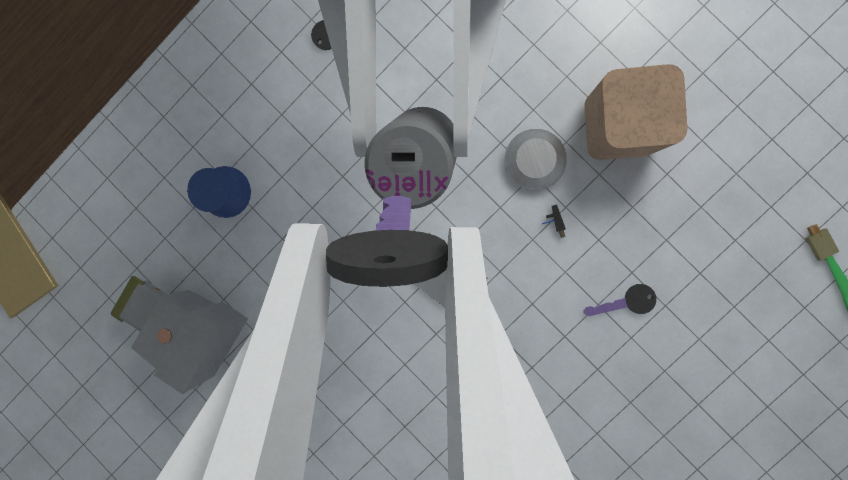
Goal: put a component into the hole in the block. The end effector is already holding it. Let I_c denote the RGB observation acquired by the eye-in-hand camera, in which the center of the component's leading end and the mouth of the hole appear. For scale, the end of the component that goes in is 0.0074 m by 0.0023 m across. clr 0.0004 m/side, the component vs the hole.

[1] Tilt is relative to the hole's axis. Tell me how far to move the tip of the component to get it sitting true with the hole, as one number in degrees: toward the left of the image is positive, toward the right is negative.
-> -5.7°

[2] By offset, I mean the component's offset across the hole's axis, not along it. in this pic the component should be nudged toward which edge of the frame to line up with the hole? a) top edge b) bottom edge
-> a

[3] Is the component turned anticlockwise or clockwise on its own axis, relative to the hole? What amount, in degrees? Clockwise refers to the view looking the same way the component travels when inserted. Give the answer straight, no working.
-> 0.1° clockwise
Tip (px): (396, 200)
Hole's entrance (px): (403, 157)
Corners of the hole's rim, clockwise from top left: (391, 152), (415, 152), (415, 161), (391, 161)
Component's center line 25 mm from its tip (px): (392, 227)
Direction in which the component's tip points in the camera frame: [0.00, -0.30, 0.95]
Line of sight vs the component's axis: 13.9°
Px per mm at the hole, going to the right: 2.9
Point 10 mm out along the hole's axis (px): (399, 162)

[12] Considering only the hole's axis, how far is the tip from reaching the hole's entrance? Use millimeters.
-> Can't tell exactly when looking along the axis: probably 45 to 67 mm. A side view would help.
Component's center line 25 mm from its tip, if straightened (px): (380, 228)
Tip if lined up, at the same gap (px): (375, 193)
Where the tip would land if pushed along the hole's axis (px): (419, 162)
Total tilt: 5.7°
